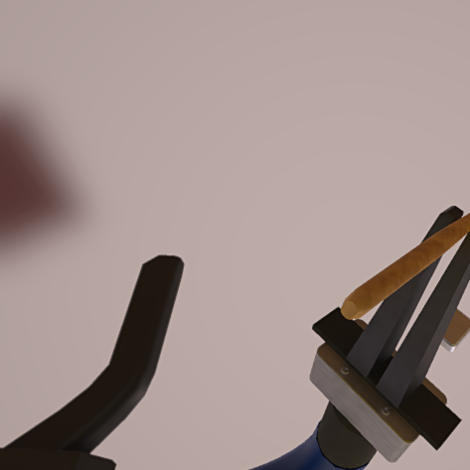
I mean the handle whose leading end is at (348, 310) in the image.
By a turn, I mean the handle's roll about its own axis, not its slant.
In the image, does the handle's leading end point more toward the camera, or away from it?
toward
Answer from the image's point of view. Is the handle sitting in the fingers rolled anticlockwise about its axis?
no
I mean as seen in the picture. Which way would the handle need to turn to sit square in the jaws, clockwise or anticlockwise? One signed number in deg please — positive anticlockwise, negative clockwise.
17
